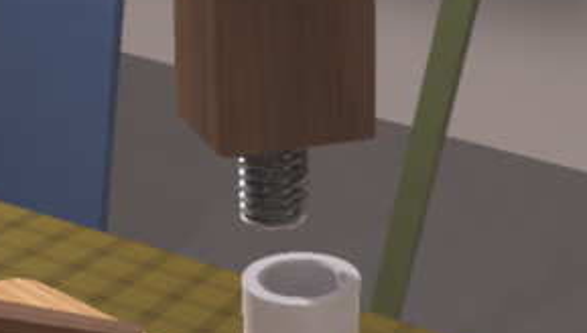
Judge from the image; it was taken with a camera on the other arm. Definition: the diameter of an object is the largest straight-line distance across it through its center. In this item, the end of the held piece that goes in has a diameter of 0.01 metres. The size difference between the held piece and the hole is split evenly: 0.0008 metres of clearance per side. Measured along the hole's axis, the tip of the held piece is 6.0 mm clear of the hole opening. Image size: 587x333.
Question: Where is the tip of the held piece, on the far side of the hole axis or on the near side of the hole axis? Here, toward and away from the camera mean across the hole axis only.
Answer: far side
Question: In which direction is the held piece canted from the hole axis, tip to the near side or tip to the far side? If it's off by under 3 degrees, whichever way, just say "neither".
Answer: neither
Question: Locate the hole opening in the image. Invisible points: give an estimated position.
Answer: (301, 277)
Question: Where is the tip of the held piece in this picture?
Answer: (274, 217)
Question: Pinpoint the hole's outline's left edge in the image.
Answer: (260, 277)
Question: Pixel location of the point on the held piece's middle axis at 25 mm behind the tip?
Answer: (271, 33)
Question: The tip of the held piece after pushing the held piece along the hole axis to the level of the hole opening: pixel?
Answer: (274, 256)
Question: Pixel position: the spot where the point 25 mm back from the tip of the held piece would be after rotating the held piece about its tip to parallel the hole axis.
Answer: (271, 33)
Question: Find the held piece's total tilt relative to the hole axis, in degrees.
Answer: 0 degrees
